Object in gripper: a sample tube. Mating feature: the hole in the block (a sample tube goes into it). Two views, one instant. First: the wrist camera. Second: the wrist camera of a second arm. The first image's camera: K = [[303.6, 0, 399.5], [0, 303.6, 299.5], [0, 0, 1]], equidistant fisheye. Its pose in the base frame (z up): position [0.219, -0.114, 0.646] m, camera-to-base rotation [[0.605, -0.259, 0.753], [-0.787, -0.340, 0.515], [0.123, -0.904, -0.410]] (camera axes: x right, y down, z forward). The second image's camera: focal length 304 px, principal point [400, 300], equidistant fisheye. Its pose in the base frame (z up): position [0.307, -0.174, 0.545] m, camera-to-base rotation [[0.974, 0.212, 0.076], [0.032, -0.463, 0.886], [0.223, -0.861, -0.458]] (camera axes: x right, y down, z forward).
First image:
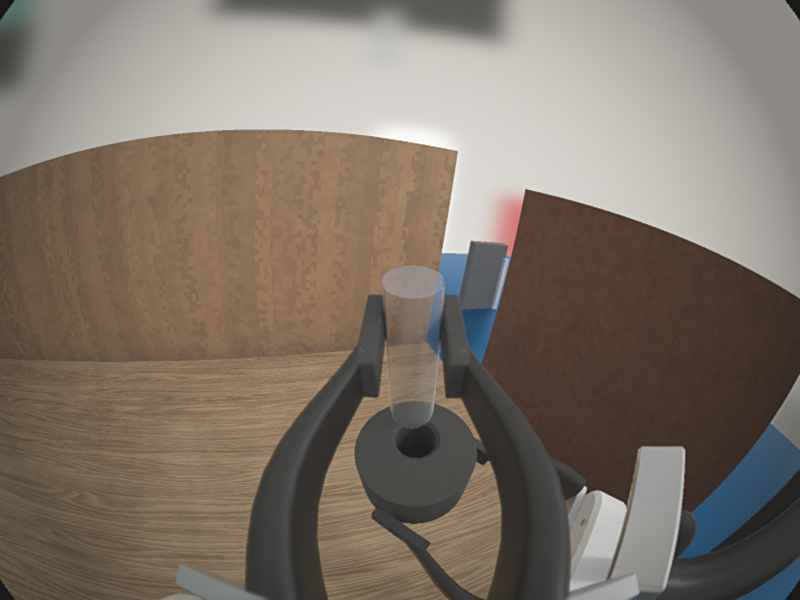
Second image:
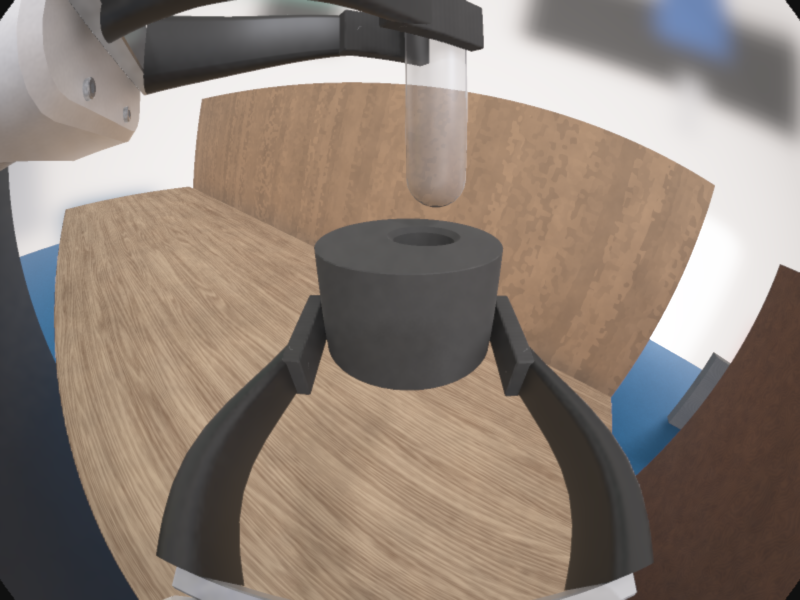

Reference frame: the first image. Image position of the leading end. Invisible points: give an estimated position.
[411, 418]
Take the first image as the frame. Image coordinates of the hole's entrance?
[415, 438]
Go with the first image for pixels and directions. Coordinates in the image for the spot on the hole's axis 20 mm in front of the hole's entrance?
[416, 418]
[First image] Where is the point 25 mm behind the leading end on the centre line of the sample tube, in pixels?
[412, 389]
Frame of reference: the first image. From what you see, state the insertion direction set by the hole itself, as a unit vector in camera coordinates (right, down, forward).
[0.02, 0.82, 0.57]
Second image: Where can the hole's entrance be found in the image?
[423, 235]
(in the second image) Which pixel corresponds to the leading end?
[435, 206]
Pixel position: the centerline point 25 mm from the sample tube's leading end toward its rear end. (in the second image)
[436, 138]
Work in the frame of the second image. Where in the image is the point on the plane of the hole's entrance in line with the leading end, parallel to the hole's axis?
[434, 231]
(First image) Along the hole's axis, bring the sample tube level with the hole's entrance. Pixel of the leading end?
[411, 427]
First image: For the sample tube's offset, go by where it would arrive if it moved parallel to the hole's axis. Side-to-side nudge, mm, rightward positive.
2 mm
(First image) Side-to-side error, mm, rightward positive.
-2 mm
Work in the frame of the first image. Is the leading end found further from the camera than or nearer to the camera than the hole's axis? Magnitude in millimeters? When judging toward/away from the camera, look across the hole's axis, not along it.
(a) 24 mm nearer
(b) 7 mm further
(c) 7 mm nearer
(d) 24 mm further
b
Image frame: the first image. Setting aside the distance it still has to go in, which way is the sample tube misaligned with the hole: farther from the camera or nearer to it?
Farther
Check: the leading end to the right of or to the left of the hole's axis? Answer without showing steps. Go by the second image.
right
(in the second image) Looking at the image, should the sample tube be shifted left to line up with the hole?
Yes
